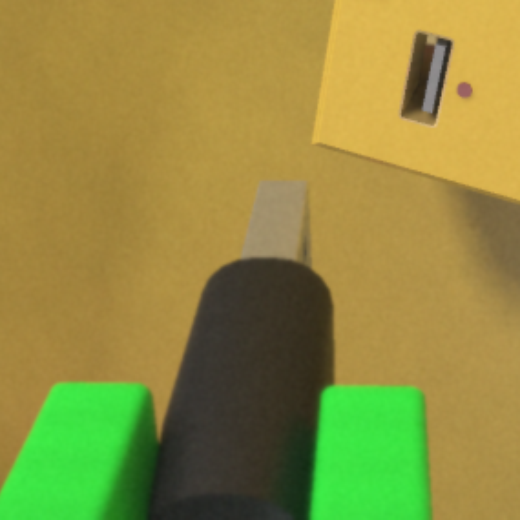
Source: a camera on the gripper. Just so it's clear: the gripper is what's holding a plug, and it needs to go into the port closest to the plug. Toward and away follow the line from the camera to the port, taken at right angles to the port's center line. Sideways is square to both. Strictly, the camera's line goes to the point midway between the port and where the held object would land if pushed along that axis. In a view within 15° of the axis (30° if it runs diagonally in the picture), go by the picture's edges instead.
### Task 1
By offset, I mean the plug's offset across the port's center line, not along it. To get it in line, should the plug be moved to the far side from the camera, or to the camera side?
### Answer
To the camera side, 6.2 mm.

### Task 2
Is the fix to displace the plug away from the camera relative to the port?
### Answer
No

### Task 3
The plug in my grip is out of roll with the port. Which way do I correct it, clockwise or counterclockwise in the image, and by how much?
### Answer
Clockwise, by 9°.

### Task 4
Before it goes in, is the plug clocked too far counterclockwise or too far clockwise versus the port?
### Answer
counterclockwise

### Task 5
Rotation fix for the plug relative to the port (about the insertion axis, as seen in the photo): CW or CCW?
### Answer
CW

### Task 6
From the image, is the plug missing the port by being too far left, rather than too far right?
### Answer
Yes

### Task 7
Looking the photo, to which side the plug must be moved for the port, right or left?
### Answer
Right

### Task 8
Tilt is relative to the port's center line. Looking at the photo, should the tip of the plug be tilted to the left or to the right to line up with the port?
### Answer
To the right.
